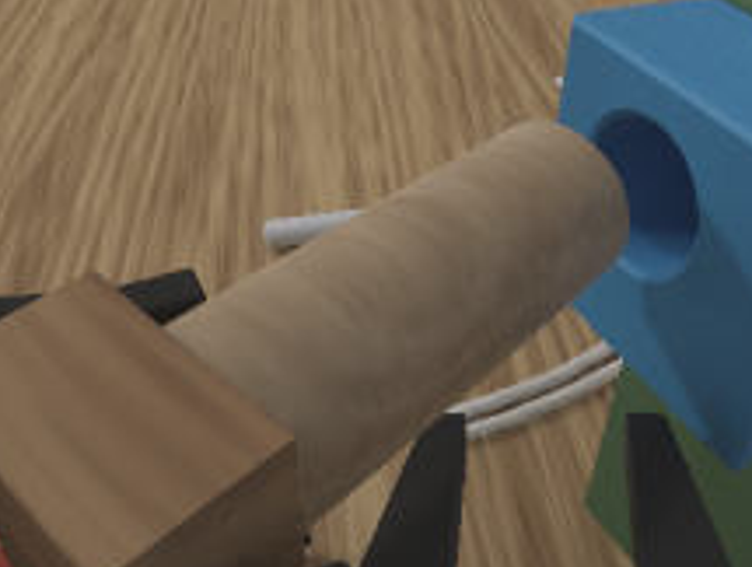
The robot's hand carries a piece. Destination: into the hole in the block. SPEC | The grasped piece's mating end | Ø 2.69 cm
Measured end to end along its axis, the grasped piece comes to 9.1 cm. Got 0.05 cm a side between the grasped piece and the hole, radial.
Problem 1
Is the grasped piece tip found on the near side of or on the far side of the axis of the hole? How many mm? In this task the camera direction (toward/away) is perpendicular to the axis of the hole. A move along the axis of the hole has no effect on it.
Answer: 1.4 mm to the near side
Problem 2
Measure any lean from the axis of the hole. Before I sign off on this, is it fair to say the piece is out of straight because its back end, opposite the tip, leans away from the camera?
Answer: No
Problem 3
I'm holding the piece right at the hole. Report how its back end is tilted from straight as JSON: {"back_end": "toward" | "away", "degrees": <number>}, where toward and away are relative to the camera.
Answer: {"back_end": "toward", "degrees": 18}
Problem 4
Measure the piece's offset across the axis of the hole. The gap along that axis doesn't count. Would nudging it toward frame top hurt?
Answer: Yes
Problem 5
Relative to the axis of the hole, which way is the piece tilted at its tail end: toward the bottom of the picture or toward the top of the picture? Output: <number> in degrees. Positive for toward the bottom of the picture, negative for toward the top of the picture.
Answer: 13
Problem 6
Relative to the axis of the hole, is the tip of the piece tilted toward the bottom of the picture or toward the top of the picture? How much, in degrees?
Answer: 13° up
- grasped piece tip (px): (553, 203)
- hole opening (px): (636, 196)
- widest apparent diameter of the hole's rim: 165 px
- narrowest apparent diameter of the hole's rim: 101 px
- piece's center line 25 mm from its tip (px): (453, 273)
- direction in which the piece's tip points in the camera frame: [0.55, -0.39, 0.74]
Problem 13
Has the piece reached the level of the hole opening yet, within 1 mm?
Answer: no
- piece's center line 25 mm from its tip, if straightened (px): (410, 244)
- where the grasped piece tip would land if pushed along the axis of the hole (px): (636, 179)
